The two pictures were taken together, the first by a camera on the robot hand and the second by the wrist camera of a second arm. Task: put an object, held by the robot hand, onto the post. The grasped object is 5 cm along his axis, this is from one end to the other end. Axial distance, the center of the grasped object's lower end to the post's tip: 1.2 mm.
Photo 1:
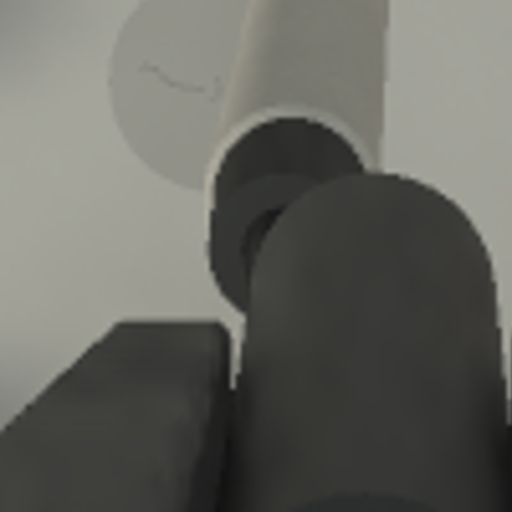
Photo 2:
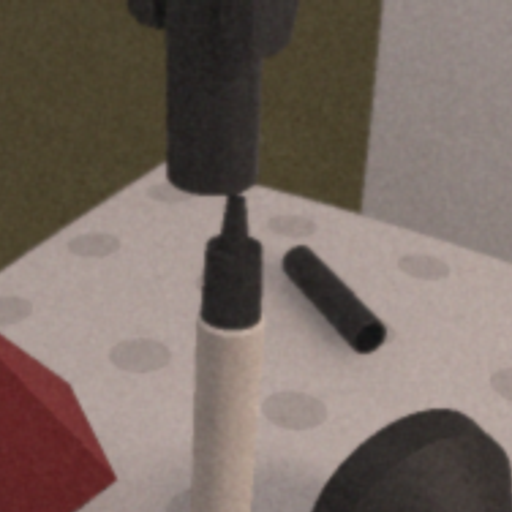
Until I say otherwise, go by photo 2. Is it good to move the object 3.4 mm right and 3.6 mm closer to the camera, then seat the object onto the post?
Yes. It's already straight, so go ahead.
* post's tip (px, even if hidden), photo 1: (277, 288)
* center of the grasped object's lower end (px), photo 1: (373, 295)
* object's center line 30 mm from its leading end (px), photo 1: (368, 487)
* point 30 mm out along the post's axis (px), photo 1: (248, 483)
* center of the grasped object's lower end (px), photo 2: (212, 178)
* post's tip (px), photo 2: (236, 198)
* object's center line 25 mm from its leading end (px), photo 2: (214, 6)
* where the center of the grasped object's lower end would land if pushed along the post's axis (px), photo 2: (212, 186)
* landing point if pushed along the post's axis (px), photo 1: (373, 289)
